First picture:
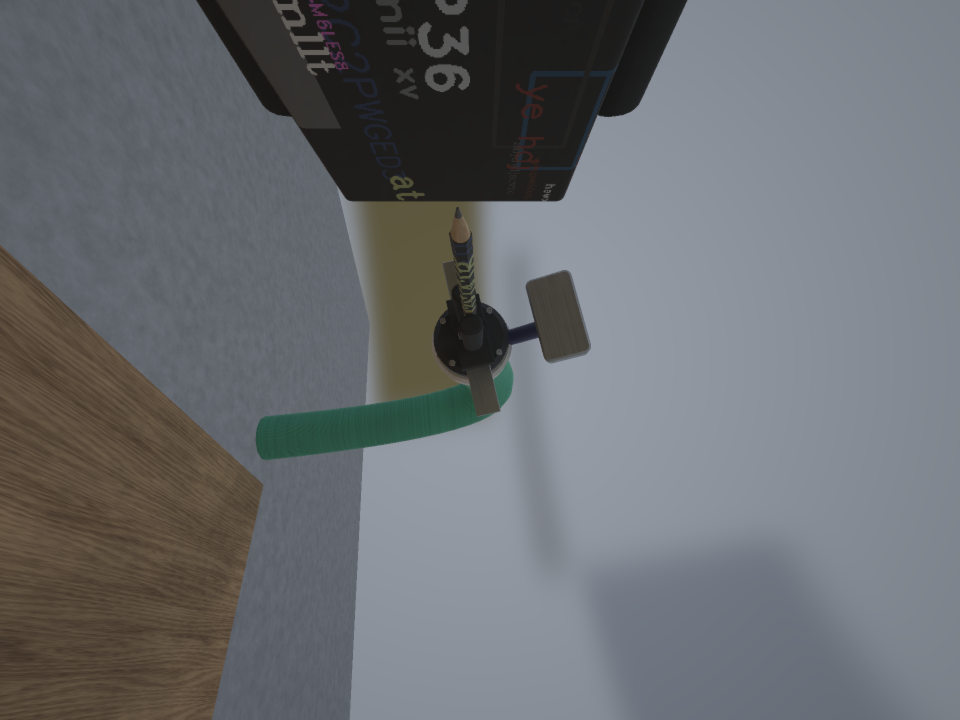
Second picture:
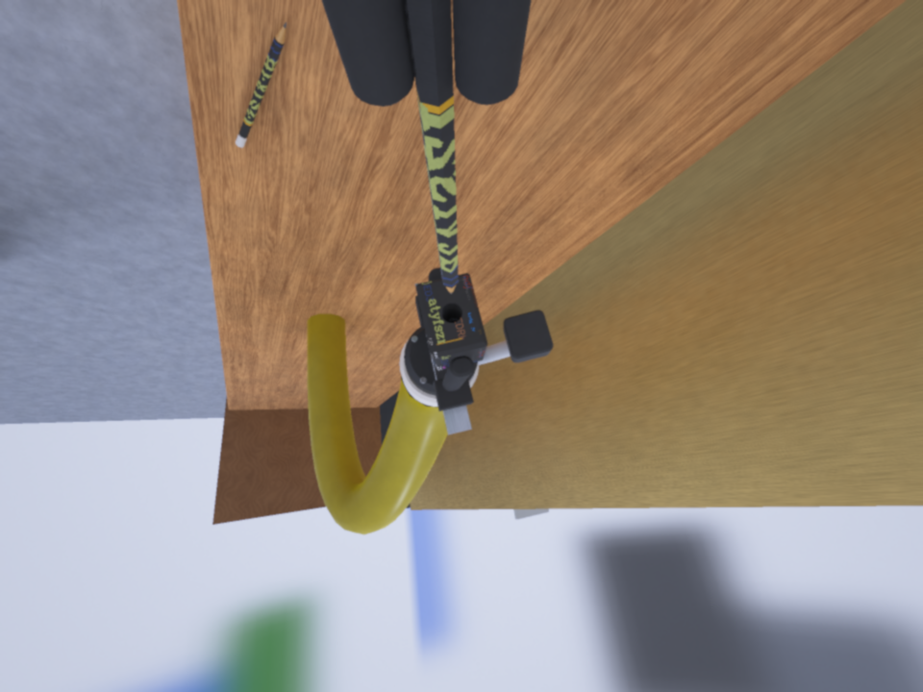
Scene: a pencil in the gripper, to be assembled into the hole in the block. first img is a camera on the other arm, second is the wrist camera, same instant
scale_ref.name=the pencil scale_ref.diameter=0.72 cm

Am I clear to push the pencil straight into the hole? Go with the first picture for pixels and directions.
Yes. It's lined up and straight, so slide it straight in.
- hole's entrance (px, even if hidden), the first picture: (455, 139)
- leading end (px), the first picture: (457, 208)
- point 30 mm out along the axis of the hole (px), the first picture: (462, 215)
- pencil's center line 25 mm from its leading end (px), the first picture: (462, 248)
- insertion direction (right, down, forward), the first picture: [0.00, -0.12, -0.99]
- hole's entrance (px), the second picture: (451, 313)
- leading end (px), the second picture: (451, 293)
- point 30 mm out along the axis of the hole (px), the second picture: (449, 291)
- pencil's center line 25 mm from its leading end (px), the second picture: (449, 269)
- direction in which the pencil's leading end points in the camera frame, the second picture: [0.00, 0.22, 0.97]
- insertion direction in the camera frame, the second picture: [0.01, 0.22, 0.97]
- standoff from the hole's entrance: 24.5 mm
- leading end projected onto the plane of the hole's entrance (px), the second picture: (452, 310)
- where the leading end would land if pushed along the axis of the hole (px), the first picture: (450, 143)
